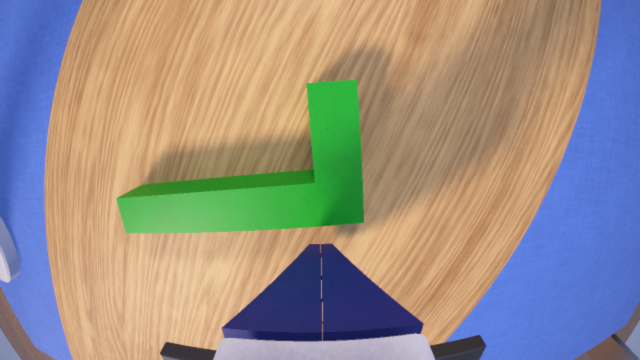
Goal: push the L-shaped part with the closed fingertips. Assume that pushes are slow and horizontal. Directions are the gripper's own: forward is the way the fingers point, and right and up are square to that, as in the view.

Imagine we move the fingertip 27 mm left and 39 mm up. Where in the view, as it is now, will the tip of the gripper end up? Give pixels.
(260, 185)

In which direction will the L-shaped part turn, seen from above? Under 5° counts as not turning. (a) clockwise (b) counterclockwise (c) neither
b
